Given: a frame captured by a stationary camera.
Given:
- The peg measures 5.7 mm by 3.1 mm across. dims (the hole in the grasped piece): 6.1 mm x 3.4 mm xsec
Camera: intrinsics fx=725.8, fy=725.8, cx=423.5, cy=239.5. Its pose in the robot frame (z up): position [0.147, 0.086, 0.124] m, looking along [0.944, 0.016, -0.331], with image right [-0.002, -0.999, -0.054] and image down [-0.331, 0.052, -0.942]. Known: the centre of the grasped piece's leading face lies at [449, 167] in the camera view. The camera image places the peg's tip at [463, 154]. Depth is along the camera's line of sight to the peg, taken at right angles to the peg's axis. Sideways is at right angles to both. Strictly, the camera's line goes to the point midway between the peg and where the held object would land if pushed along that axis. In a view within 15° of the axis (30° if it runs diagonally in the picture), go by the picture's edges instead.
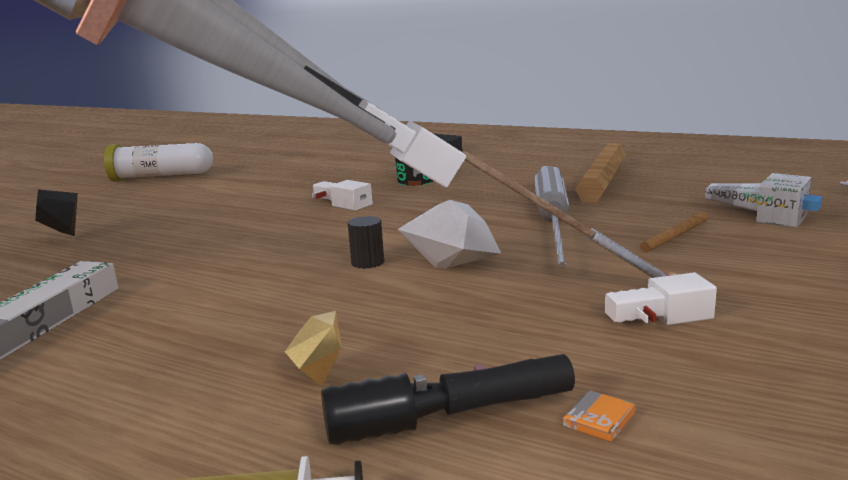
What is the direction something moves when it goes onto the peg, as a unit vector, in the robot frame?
[0.25, -0.77, -0.59]
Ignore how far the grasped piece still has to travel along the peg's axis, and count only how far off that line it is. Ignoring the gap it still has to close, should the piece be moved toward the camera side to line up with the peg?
Yes
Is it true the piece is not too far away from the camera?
No
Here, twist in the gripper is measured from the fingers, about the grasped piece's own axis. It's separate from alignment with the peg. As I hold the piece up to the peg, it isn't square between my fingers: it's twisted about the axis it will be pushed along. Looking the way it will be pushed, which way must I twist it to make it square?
Clockwise
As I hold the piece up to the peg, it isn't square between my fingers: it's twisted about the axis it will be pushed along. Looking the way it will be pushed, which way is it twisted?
Counterclockwise
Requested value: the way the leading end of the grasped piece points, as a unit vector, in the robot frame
[0.24, -0.77, -0.60]
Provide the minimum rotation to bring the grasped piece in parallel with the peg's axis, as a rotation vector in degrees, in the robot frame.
[-1, -1, 1]
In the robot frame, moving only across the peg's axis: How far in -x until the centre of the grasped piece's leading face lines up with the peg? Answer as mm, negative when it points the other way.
1.2
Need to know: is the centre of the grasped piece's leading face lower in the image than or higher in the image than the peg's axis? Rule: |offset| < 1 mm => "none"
lower
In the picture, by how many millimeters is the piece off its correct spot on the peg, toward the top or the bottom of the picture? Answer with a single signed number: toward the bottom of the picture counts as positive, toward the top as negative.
+6.9 mm
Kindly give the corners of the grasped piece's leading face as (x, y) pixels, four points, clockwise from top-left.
[451, 147], [467, 155], [446, 188], [432, 178]
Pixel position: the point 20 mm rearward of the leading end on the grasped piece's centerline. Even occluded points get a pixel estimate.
[406, 141]
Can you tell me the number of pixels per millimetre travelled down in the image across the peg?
2.7
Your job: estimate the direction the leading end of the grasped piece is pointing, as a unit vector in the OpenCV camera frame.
[0.80, 0.45, 0.41]
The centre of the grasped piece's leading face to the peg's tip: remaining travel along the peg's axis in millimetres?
1.0 mm
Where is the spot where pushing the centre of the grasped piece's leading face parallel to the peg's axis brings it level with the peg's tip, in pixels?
[451, 168]
